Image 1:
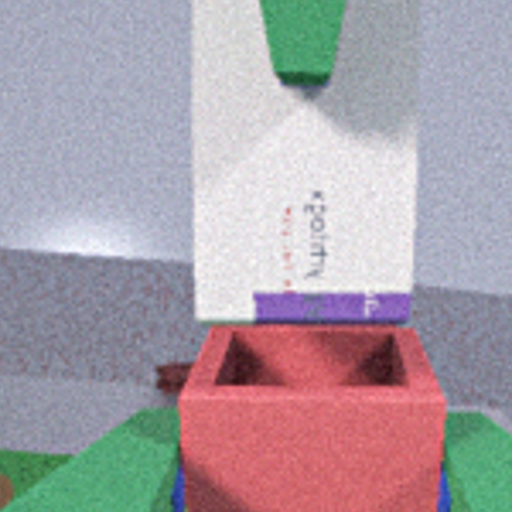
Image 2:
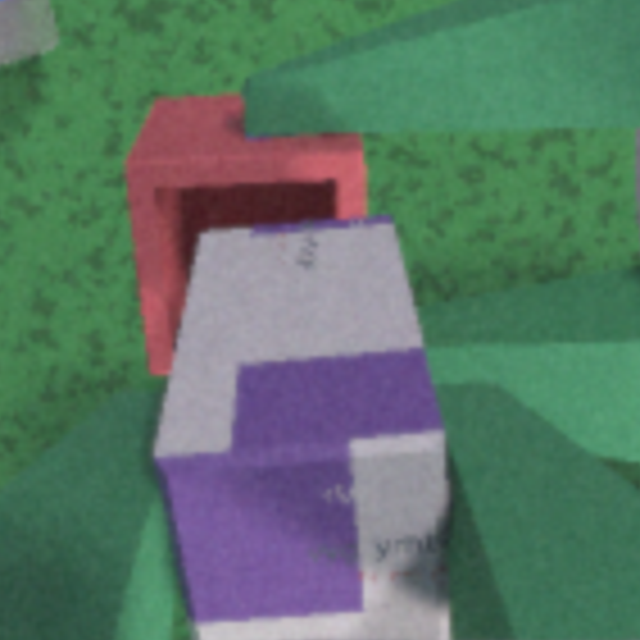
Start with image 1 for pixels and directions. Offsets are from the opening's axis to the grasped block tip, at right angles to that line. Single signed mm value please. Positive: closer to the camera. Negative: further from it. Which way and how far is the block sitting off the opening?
7.0
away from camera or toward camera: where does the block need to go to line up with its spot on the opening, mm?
away from camera, 7.0 mm
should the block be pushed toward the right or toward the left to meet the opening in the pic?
toward the right
